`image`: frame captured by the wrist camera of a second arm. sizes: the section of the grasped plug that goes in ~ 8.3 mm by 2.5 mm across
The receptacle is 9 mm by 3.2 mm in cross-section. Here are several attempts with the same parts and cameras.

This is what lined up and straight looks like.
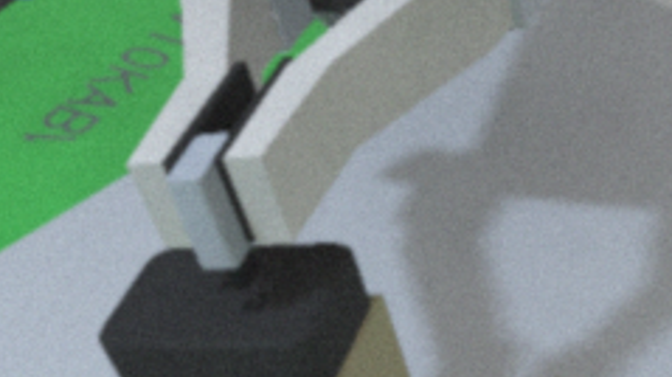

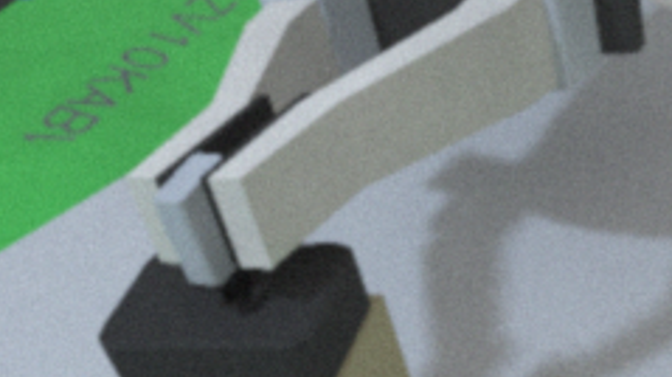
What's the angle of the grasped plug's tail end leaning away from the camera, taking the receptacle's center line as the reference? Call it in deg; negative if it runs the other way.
-0.7

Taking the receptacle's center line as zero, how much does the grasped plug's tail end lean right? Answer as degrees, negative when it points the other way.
-1.4

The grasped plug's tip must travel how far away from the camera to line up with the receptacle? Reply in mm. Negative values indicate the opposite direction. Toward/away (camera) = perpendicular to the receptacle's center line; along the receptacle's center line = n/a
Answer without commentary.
-3.9

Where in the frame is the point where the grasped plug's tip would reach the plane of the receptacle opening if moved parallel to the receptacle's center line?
[240, 291]

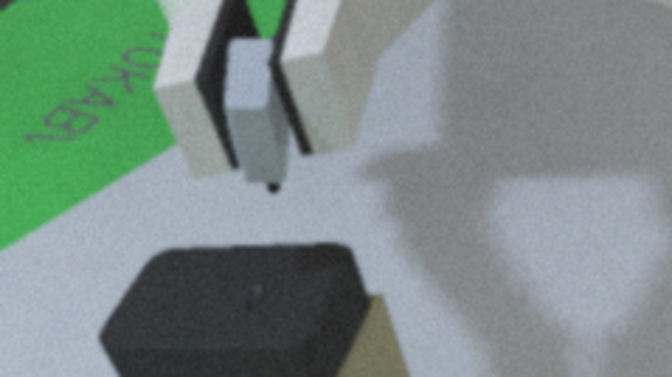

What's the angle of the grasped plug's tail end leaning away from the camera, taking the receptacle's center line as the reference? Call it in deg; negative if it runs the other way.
-22.9

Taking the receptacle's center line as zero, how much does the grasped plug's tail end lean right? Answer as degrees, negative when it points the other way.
3.6

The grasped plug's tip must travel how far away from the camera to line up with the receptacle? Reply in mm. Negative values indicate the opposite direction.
-3.4

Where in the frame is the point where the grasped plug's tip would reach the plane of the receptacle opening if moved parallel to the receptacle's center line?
[309, 266]

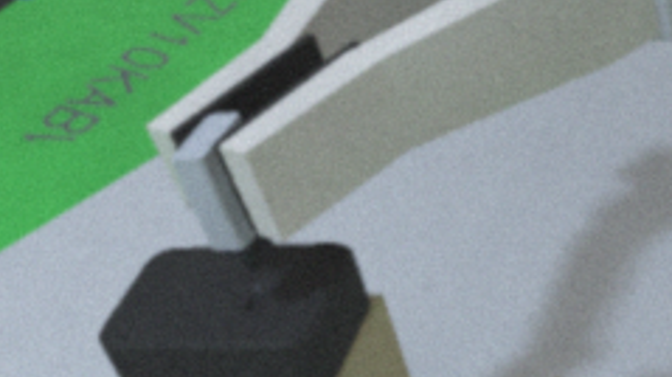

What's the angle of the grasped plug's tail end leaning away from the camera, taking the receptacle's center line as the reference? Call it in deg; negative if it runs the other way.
2.2

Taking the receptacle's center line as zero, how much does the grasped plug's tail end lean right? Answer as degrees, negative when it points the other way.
-2.6

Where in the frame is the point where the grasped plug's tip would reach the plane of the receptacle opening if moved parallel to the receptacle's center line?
[275, 291]

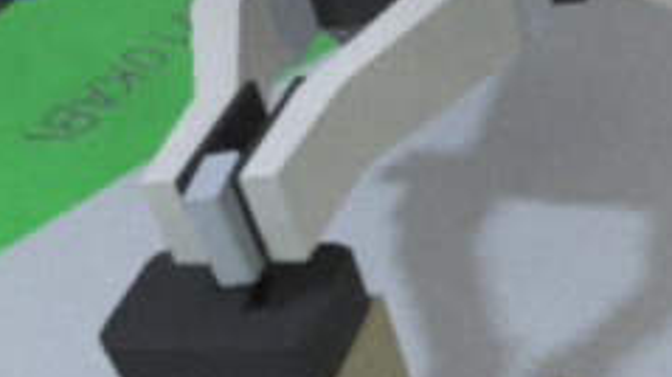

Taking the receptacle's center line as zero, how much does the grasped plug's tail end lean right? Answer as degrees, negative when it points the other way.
-1.3

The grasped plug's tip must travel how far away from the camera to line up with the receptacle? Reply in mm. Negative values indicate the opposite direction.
-0.8

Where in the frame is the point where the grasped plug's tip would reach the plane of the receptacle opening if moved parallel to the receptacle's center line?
[262, 291]

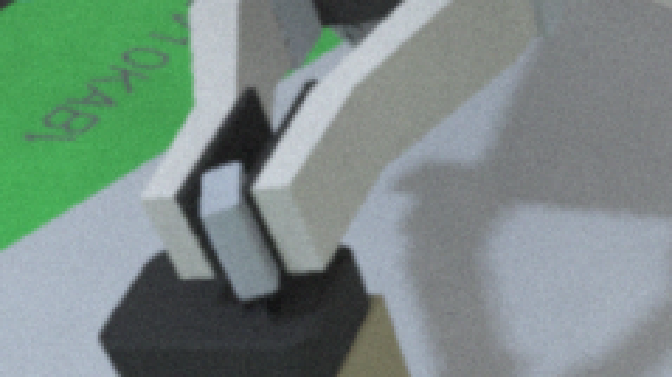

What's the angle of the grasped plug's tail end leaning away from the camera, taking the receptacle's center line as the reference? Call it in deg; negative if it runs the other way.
-0.1

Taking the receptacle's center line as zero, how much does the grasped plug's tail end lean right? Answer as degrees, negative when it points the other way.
-2.6

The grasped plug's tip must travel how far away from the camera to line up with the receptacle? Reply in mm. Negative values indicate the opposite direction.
4.8

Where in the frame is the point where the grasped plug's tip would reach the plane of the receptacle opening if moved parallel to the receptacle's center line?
[275, 304]
